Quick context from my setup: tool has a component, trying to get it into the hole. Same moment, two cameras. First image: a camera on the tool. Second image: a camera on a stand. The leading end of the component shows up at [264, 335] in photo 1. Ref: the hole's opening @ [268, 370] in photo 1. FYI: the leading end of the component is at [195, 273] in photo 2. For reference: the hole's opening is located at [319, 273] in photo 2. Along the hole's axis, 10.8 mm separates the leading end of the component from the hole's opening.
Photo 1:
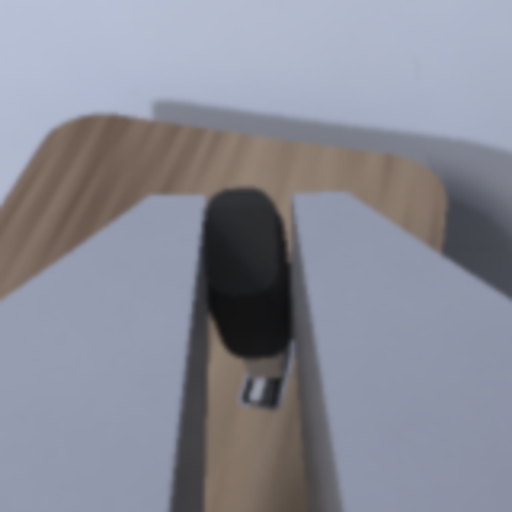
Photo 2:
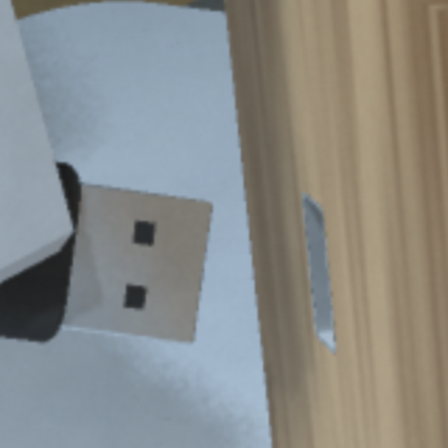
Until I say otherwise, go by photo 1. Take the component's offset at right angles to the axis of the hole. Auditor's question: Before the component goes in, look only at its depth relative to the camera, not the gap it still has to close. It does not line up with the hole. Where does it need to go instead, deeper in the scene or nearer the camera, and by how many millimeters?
Deeper in the scene, 2.1 mm
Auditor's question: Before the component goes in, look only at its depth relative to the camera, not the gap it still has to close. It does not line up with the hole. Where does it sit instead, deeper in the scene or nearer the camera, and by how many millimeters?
Nearer the camera, 2.1 mm
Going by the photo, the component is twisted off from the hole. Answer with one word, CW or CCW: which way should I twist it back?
CW
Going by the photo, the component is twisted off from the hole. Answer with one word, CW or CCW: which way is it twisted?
CCW
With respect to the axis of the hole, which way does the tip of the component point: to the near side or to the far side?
Far side
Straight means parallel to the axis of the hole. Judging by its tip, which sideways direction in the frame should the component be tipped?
Left
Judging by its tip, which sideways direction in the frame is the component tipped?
Right
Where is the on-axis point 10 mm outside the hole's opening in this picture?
[268, 326]
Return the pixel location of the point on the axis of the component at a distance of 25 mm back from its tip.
[245, 258]
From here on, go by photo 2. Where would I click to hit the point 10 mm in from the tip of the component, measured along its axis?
[82, 257]
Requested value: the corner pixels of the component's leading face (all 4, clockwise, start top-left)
[196, 201], [214, 202], [194, 345], [177, 342]
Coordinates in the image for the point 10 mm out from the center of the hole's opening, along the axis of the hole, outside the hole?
[206, 296]
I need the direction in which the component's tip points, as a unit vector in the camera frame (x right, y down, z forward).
[0.95, 0.10, 0.30]
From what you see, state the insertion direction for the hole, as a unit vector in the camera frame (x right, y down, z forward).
[0.96, -0.21, 0.17]
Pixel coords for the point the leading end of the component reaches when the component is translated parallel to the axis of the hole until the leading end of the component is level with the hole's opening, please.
[317, 248]
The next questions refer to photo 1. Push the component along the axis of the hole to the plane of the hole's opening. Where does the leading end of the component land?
[264, 382]
